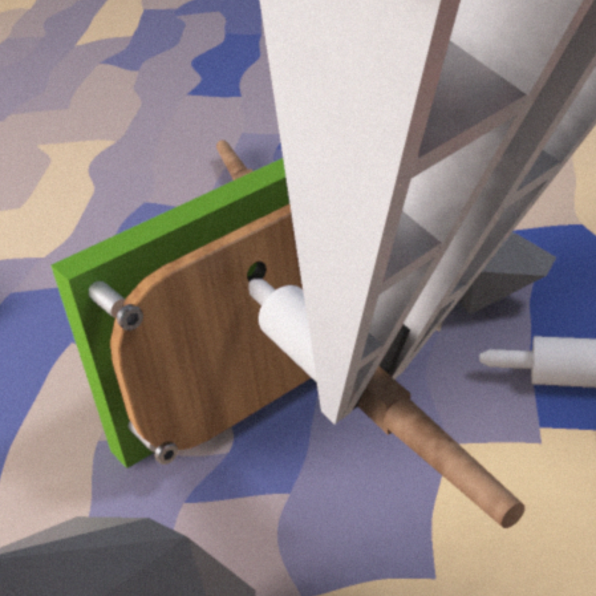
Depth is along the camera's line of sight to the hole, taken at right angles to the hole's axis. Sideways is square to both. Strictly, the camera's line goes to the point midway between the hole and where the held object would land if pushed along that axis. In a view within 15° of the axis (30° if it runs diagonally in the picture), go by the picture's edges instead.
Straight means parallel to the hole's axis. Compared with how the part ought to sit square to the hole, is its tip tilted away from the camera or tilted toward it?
Away from the camera
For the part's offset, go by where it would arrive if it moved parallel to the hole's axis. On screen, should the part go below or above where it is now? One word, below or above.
above
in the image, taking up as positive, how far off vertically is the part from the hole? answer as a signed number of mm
-2.9 mm
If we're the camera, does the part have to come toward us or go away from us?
away from us
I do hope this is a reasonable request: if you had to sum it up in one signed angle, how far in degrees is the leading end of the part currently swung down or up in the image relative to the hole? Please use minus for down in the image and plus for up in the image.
+5°
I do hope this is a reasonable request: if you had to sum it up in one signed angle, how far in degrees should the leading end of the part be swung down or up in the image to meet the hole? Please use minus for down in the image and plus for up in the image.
-5°
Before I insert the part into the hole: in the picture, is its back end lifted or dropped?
Dropped
